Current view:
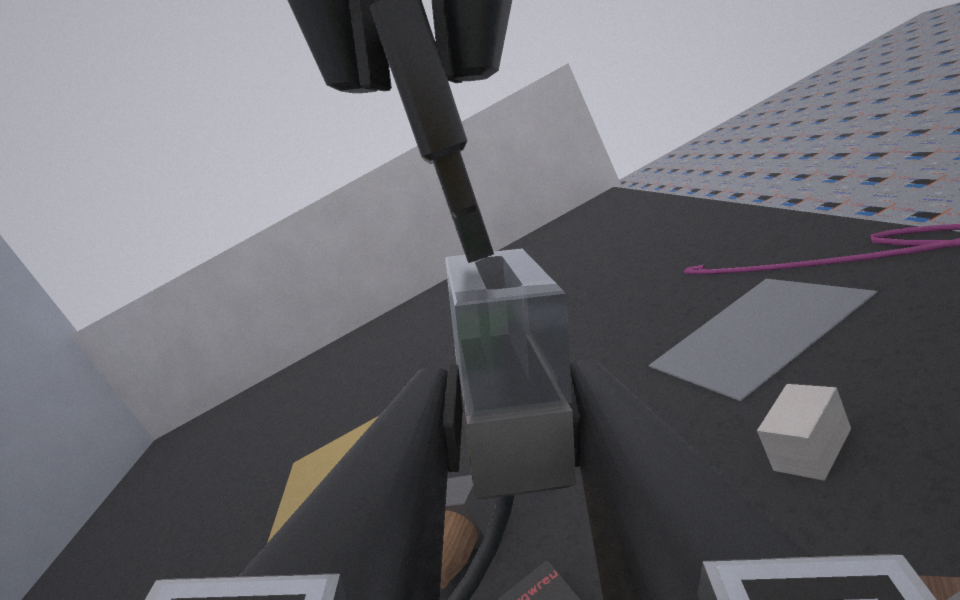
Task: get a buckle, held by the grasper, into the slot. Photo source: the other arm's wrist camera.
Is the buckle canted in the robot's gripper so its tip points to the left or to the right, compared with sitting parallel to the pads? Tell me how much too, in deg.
right, 14 degrees
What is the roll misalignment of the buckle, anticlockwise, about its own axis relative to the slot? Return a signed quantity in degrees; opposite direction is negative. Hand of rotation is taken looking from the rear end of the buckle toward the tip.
-1
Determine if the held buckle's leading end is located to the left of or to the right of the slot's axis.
left
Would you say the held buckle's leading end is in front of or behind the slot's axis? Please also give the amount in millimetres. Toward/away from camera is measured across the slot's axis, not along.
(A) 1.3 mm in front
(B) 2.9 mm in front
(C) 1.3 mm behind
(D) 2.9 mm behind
D
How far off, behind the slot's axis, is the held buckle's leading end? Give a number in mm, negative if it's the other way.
+2.9
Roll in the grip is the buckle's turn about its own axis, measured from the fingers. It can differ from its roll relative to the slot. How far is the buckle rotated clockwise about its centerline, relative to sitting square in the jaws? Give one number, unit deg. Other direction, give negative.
-15
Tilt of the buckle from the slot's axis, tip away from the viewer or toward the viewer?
toward
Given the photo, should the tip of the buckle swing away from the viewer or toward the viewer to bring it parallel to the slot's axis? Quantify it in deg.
away, 2 degrees
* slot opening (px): (495, 270)
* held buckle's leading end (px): (476, 250)
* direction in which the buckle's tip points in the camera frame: [0.32, 0.92, 0.23]
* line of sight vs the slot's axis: 77 degrees
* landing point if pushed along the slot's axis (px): (478, 268)
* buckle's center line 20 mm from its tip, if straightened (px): (465, 135)
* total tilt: 13 degrees
